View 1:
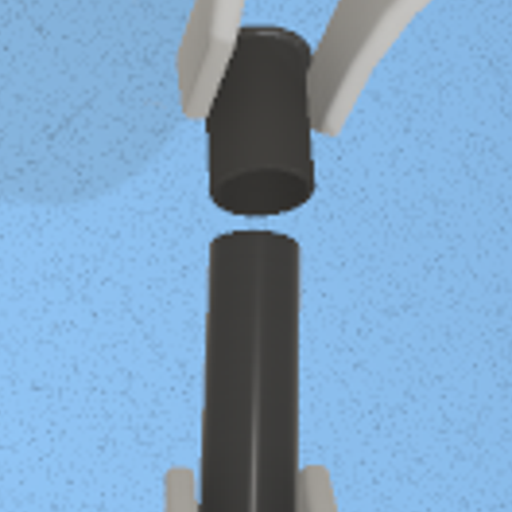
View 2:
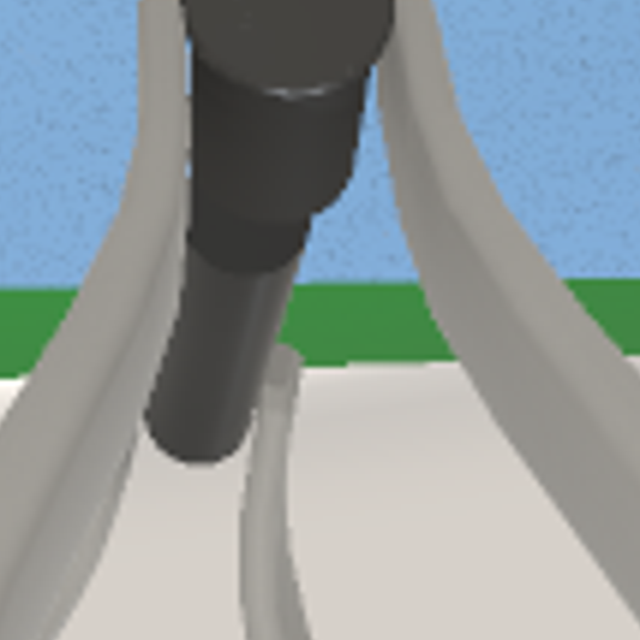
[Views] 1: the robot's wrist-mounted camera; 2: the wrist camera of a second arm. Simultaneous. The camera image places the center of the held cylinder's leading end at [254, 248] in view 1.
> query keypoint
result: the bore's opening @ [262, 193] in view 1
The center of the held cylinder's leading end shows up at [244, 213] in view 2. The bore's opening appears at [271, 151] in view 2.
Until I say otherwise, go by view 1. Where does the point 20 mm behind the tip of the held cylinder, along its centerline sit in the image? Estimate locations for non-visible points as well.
[251, 361]
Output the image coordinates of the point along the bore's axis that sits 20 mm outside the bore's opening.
[269, 299]
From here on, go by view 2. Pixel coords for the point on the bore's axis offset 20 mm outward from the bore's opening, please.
[262, 243]
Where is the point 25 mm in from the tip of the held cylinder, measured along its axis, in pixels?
[222, 306]
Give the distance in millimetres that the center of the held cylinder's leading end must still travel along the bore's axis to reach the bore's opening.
11.3 mm
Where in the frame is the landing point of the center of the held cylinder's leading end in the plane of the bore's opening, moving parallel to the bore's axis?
[248, 160]
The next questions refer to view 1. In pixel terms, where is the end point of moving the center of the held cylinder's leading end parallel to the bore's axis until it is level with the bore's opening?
[250, 189]
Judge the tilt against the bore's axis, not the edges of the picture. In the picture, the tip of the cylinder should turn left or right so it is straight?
left
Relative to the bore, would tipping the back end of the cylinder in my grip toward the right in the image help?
Yes
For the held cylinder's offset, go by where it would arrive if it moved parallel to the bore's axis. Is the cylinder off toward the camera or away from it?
toward
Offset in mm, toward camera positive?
2.0 mm
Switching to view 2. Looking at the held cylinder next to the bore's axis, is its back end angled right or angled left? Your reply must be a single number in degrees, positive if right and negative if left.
-4
